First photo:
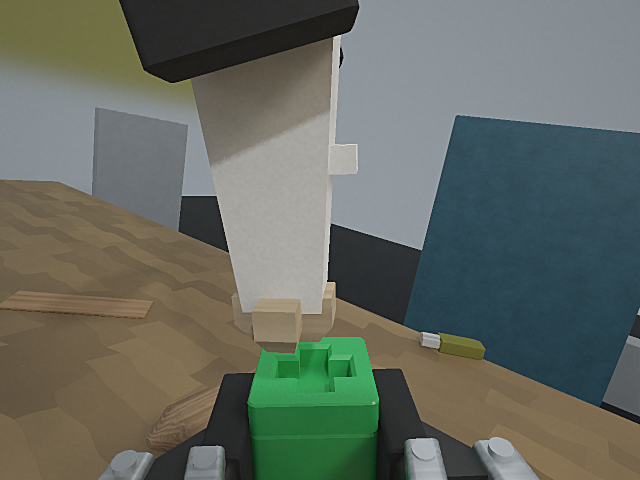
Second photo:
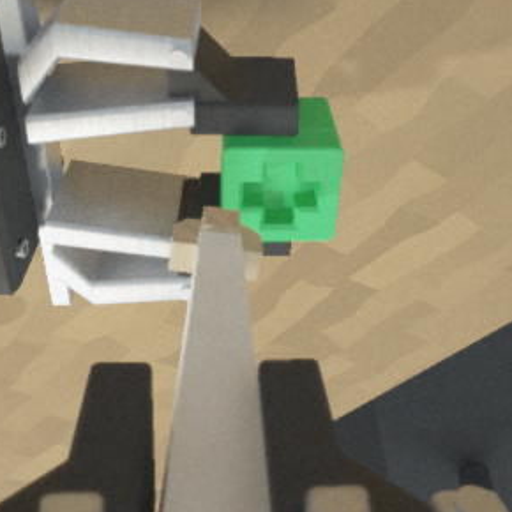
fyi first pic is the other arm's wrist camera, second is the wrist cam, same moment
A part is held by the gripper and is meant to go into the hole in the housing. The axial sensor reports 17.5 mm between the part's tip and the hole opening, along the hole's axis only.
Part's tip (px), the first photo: [288, 334]
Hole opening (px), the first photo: [313, 365]
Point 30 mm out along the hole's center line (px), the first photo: [311, 250]
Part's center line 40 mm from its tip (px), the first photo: [272, 120]
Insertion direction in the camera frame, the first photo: [0.01, 0.97, 0.25]
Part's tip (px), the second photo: [216, 231]
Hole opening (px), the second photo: [281, 197]
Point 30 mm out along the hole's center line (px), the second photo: [294, 289]
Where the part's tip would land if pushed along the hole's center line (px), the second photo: [215, 182]
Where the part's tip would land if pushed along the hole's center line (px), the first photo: [291, 410]
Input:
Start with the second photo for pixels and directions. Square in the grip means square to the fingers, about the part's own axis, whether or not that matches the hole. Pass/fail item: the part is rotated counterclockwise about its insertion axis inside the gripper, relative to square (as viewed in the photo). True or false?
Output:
False
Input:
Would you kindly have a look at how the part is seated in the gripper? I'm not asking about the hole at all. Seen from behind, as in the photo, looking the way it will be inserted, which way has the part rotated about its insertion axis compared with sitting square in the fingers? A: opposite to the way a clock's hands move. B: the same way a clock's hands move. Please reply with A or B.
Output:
B
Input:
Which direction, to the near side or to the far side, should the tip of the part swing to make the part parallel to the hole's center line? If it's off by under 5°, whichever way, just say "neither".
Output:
neither
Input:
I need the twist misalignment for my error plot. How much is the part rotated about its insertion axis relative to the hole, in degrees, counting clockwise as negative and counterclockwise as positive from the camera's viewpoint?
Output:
-8°
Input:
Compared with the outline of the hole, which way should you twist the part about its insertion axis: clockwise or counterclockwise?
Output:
Twist it counterclockwise.
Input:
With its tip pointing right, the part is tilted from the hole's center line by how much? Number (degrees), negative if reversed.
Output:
1
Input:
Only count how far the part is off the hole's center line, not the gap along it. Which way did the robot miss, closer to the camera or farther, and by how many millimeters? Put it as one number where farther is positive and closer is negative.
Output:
-6.0 mm
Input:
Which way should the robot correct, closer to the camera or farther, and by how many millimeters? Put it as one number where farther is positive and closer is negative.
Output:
+6.0 mm
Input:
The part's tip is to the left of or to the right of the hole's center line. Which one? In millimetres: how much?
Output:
Left, 15.4 mm
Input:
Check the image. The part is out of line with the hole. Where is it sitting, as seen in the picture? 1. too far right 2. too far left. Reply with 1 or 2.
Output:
2
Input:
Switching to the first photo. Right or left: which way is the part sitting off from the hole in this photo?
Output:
left
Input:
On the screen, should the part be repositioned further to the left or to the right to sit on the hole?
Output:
It should be repositioned further to the right.
